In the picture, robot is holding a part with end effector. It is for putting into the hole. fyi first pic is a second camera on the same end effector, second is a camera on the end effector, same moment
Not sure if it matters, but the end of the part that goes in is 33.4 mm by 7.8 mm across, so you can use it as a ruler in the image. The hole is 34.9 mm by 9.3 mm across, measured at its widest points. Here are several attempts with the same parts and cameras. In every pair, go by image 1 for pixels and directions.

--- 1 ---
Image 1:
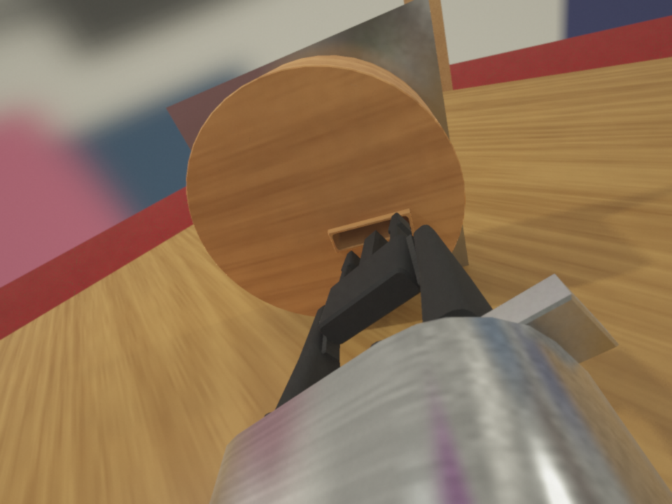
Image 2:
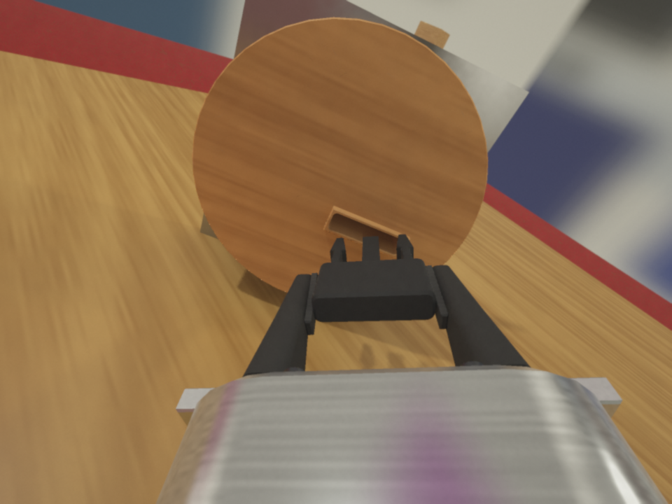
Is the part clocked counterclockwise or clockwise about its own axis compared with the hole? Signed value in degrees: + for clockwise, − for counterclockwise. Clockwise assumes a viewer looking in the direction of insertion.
-29
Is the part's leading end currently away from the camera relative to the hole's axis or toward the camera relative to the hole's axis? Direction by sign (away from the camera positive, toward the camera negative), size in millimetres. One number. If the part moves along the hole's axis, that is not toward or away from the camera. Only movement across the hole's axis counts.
-0.3
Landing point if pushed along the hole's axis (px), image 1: (376, 233)

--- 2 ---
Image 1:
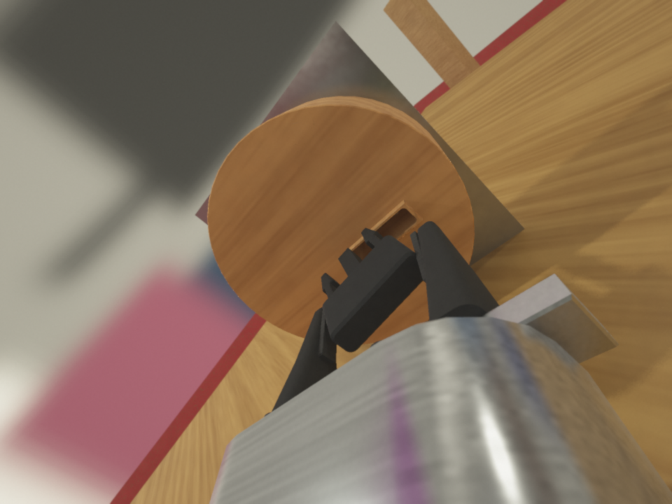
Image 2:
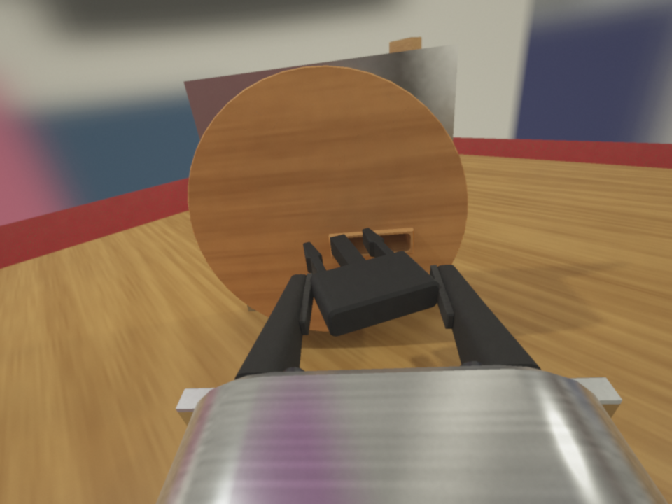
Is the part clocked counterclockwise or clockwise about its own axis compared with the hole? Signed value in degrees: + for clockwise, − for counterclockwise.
0
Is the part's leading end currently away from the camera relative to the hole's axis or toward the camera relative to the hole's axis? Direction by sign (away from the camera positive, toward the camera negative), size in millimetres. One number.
+7.8
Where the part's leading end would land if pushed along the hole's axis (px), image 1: (350, 251)

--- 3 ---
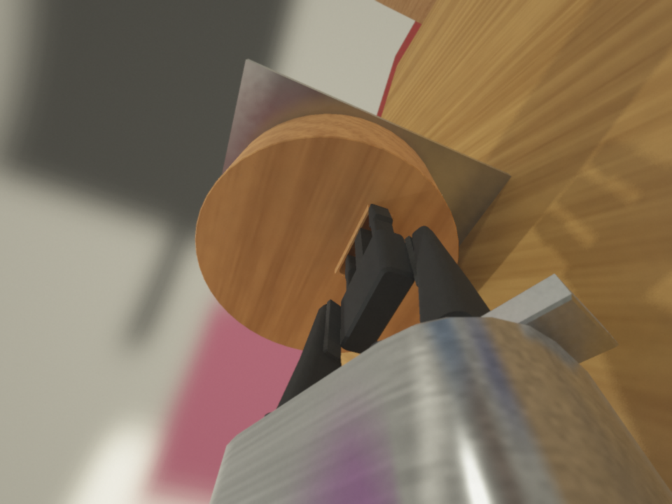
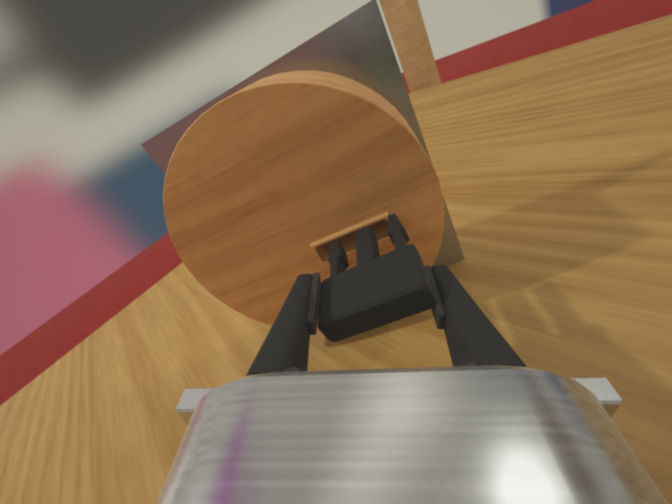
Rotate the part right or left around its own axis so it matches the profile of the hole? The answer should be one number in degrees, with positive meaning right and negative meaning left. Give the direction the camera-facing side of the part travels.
+3
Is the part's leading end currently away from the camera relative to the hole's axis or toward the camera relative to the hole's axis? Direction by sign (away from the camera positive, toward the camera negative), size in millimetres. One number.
-6.6
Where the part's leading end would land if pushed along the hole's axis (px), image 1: (365, 234)

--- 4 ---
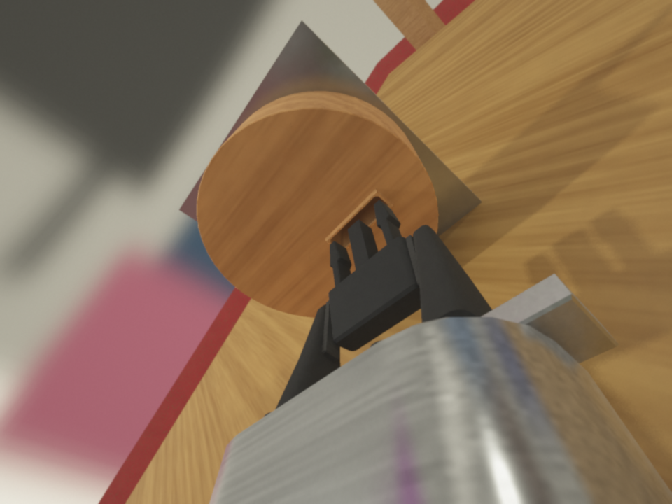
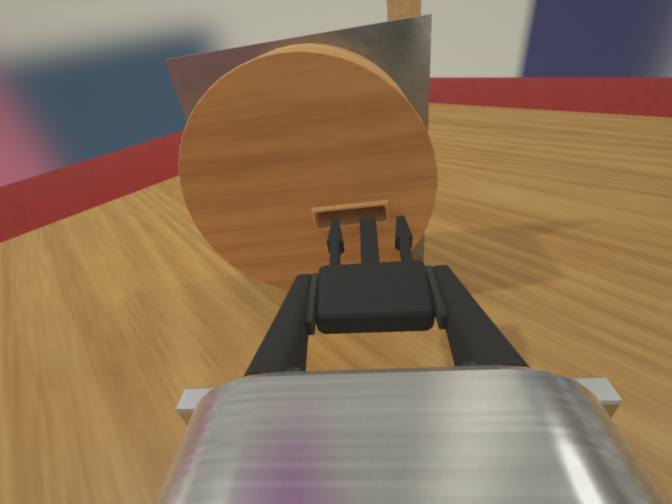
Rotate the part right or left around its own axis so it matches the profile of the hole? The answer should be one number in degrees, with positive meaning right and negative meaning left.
-1
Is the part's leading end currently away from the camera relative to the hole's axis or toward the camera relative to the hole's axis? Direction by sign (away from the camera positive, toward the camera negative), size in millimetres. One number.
-11.6
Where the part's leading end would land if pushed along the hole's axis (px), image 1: (357, 203)

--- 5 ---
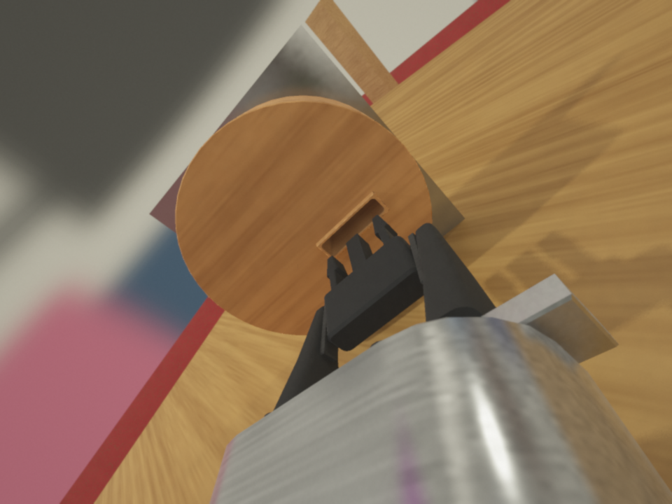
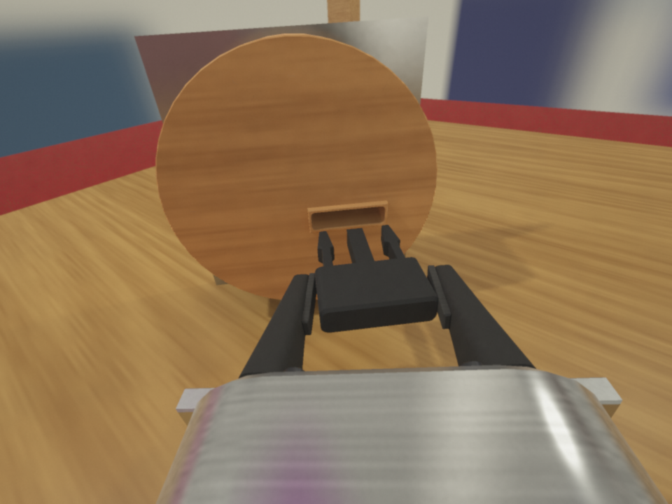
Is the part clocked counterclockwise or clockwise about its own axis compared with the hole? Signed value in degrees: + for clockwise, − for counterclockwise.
0
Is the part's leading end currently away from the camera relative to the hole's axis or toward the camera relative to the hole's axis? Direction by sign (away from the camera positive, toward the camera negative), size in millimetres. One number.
0.0
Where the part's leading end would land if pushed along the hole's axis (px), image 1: (352, 228)

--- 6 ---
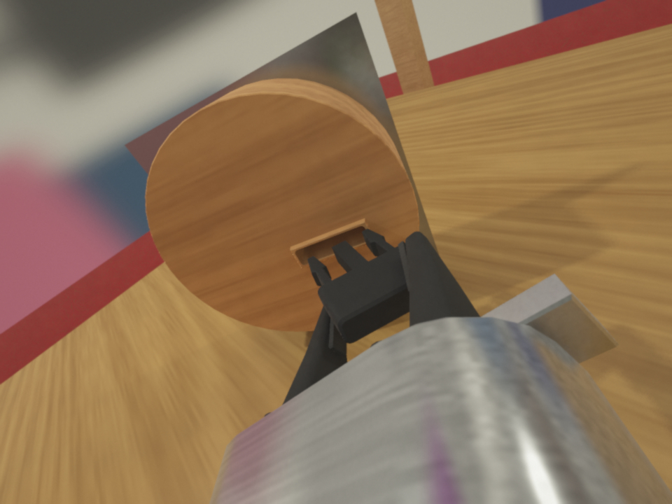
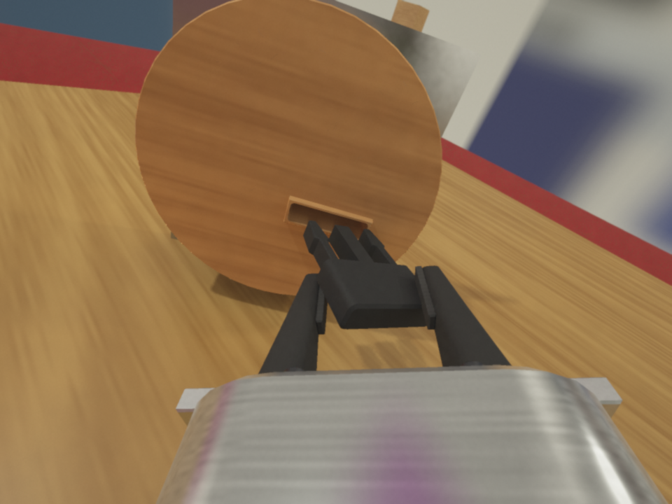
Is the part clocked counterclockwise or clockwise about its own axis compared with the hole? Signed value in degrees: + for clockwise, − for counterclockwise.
+6
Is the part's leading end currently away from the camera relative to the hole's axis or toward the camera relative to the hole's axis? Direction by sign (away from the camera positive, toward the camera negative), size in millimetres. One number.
-2.1
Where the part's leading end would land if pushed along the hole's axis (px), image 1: (341, 242)
